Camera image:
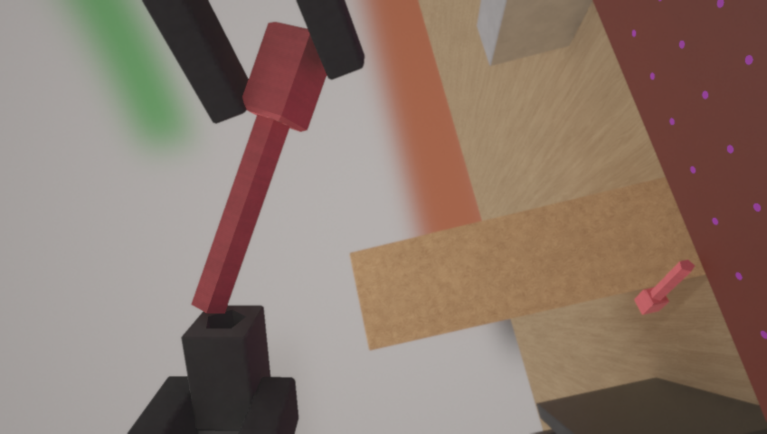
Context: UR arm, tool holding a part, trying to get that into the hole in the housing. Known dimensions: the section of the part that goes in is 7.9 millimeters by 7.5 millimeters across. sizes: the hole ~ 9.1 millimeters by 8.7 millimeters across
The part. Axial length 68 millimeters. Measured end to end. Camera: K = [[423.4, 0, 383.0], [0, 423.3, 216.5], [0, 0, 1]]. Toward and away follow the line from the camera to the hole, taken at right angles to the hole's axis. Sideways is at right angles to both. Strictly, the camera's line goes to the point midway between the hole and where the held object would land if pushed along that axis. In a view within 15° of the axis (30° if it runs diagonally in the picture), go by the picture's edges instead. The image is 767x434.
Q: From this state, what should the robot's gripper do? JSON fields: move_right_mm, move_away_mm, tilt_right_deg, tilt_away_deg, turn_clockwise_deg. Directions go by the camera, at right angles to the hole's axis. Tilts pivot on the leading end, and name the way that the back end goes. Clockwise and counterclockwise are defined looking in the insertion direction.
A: {"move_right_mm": 3.1, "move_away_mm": -4.8, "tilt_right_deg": -24, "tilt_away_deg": -5, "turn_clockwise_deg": -22}
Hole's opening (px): (224, 319)
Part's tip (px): (208, 307)
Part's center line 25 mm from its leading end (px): (243, 209)
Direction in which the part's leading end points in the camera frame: [-0.34, 0.94, 0.03]
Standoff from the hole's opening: 2 mm
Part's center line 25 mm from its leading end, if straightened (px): (194, 206)
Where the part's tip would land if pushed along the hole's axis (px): (209, 313)
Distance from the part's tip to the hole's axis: 6 mm
